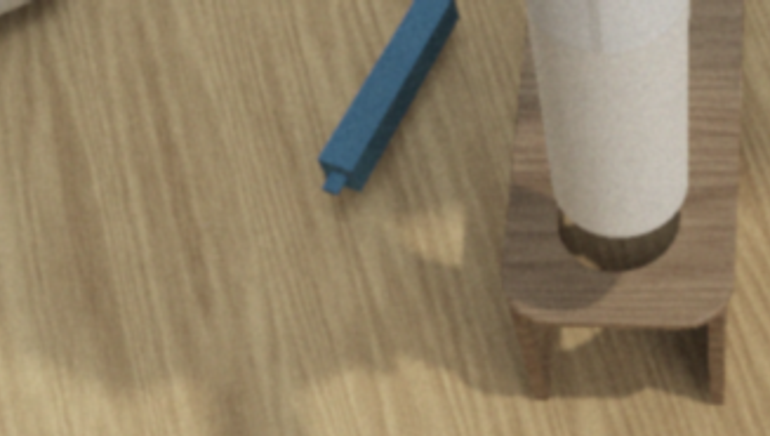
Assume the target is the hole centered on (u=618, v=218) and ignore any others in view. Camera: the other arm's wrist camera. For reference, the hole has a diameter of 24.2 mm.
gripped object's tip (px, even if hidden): [620, 183]
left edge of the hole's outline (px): [557, 226]
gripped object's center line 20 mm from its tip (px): [614, 105]
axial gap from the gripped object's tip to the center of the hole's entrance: 0.0301 m
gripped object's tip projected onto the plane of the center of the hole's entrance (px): [632, 277]

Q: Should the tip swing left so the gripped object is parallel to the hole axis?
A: no

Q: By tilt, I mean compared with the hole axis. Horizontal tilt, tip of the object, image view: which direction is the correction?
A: Right

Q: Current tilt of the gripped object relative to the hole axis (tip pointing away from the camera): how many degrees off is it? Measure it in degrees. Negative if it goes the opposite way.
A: -1

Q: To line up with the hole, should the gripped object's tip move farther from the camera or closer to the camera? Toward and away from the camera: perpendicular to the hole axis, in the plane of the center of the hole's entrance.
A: farther

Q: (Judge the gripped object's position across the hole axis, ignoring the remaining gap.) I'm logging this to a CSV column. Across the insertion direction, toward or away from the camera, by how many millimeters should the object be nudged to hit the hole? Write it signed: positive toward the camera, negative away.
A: -13.5
